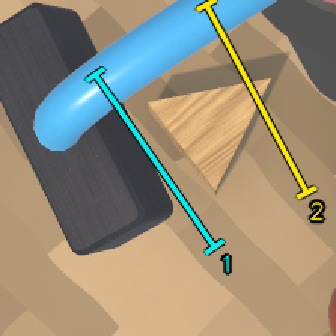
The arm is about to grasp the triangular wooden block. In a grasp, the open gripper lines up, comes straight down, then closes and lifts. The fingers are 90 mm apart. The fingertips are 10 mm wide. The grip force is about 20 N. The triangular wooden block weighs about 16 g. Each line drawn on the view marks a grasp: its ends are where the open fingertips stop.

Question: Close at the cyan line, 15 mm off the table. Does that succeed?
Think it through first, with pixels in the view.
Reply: Open fingertips: (95, 74) and (214, 246)
Way in: clear.
Between the pads: nothing. They close 6 mm to the side of it.
Answer: No.
